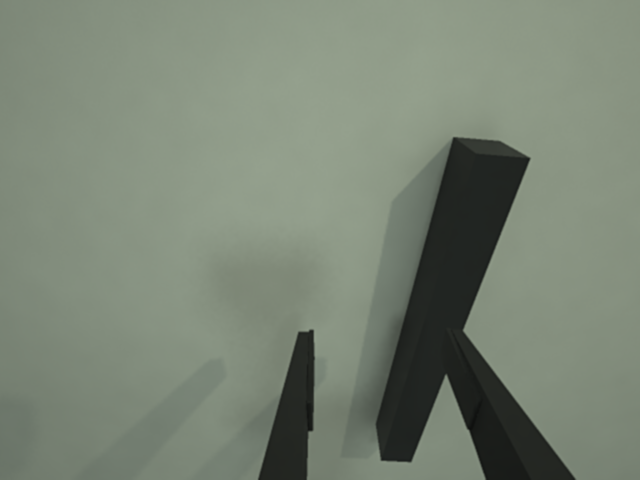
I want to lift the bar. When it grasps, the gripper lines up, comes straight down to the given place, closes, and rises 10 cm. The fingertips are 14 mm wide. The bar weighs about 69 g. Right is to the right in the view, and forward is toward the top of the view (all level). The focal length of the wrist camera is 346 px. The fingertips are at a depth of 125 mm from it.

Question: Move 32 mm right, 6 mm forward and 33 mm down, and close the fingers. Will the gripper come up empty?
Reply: No
